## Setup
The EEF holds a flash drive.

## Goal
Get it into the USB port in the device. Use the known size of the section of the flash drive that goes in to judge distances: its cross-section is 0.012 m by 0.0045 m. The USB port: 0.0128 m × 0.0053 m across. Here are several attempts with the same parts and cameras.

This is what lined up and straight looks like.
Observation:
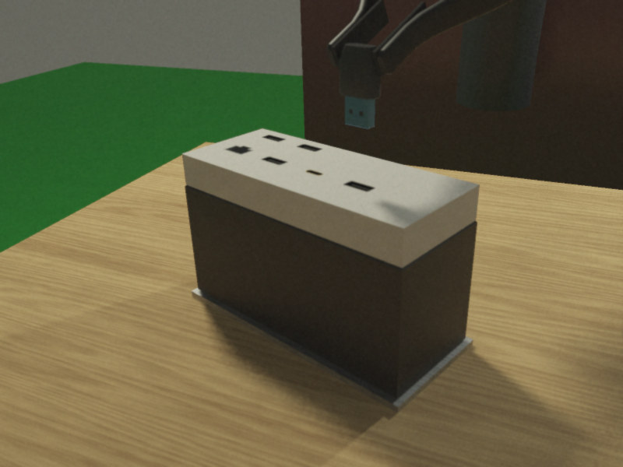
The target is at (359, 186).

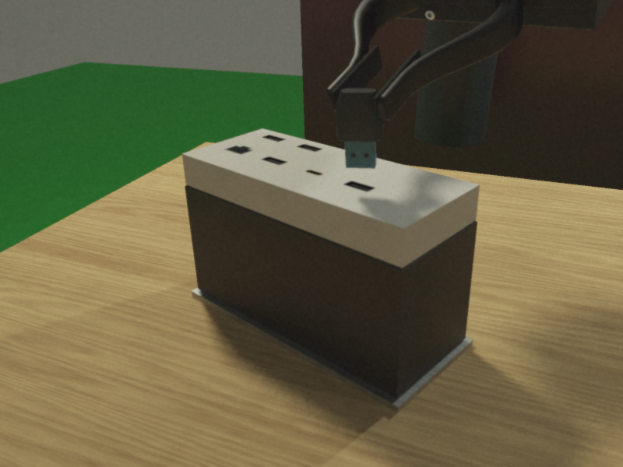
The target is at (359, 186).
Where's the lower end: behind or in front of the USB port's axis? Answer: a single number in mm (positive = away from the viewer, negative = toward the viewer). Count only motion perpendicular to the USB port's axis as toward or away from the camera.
-6
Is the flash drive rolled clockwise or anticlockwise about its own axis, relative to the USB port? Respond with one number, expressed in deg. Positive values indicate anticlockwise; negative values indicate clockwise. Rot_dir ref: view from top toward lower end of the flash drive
29
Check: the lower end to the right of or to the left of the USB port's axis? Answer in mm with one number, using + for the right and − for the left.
1
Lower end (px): (361, 166)

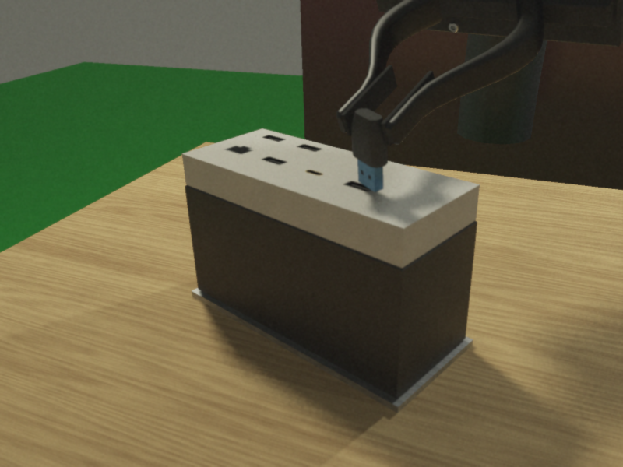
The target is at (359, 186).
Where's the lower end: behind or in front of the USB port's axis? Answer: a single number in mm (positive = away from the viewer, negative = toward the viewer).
-5
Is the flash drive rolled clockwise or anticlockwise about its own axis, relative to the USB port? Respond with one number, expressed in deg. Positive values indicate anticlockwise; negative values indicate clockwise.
-17
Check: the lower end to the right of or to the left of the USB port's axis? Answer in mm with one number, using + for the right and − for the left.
5
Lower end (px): (370, 185)

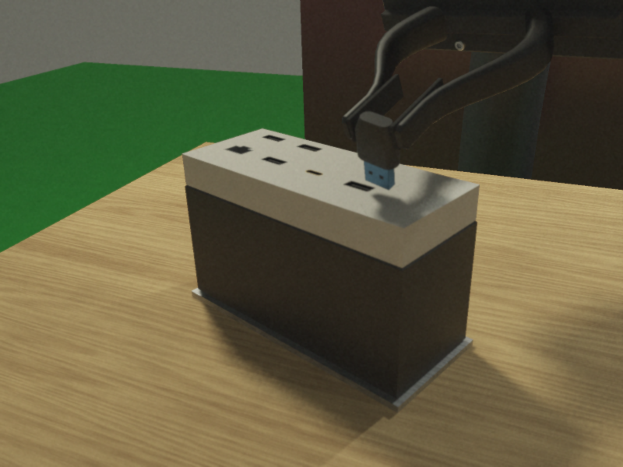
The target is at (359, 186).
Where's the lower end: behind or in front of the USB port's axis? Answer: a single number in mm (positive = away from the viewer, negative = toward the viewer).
-8
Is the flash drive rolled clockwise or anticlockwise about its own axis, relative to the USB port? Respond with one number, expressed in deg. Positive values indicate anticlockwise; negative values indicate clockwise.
1
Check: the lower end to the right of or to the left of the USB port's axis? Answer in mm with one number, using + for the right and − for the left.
9
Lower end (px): (380, 182)

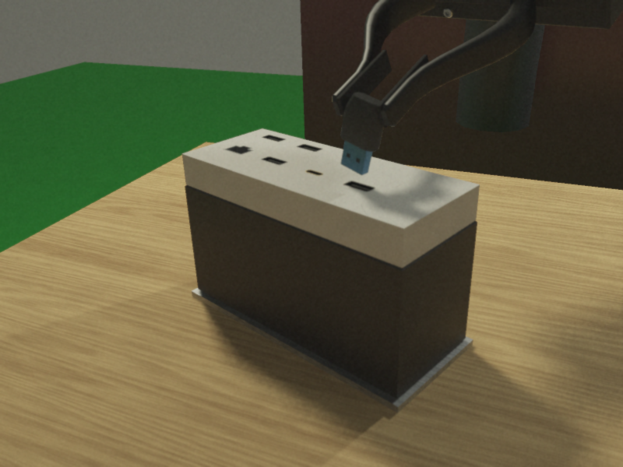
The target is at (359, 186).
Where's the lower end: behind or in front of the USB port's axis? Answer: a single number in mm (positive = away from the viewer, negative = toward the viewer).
3
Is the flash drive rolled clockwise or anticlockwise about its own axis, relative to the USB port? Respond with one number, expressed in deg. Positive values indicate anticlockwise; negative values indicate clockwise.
0
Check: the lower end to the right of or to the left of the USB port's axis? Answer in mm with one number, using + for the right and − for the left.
-2
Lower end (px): (354, 168)

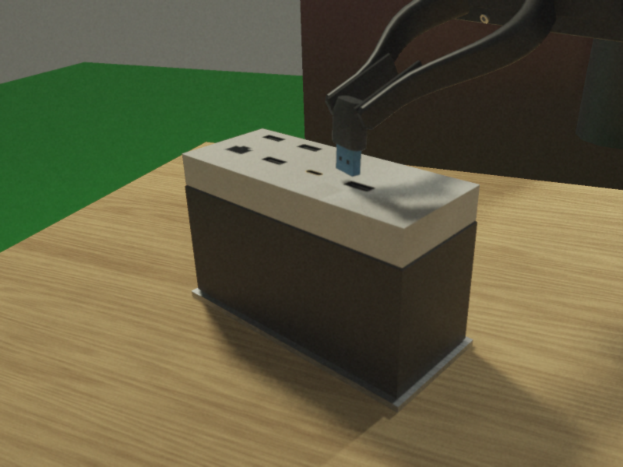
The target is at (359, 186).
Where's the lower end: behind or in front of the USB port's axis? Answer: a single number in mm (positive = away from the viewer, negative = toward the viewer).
5
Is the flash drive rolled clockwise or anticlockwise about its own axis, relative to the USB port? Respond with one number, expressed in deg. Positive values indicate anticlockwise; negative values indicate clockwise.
-13
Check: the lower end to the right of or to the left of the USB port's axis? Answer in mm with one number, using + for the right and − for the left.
-5
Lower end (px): (347, 171)
